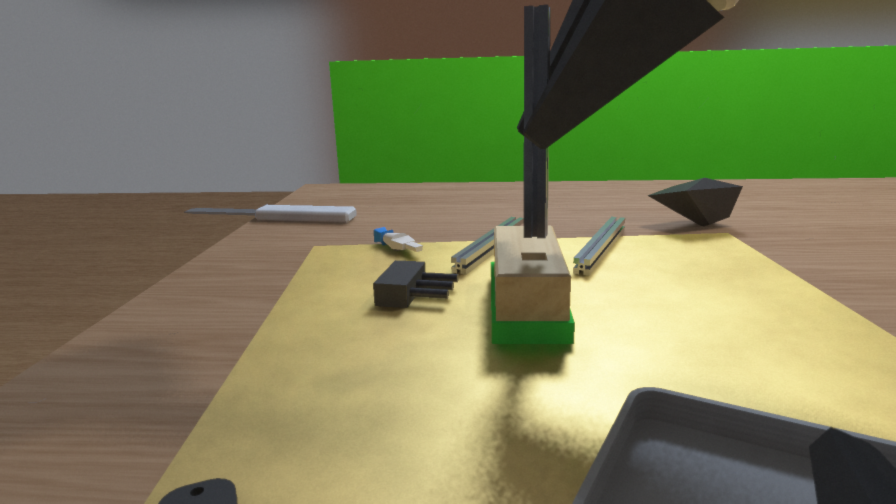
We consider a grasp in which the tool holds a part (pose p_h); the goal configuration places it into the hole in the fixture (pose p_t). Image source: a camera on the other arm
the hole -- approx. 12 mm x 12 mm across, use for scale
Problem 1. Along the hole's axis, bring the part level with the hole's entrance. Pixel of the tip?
(535, 259)
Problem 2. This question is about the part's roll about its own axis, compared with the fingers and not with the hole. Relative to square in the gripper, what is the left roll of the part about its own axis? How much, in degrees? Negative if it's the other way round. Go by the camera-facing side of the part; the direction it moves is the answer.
19
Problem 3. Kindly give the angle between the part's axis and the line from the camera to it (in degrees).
78
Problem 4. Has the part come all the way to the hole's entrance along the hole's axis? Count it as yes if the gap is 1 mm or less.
no
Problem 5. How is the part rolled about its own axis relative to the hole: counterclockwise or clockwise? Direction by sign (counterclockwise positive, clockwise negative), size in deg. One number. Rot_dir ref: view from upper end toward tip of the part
-12
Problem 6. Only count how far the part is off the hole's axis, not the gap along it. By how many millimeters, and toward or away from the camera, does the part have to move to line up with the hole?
5.1 mm away from the camera.
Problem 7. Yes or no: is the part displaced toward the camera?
Yes
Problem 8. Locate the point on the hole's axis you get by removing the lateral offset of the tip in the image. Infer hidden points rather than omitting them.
(534, 232)
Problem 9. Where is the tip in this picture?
(535, 236)
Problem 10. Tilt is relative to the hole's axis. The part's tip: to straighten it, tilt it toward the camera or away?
Away, by 5°.
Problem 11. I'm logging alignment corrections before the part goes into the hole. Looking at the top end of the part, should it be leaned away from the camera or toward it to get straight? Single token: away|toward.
toward
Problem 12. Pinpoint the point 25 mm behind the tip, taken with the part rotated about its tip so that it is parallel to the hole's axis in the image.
(536, 183)
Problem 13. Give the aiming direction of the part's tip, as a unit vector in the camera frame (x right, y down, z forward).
[0.02, 0.97, 0.23]
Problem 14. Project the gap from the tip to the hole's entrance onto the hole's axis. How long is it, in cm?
1.17 cm
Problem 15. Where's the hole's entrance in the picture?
(534, 256)
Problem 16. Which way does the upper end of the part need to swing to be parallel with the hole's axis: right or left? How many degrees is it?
0°
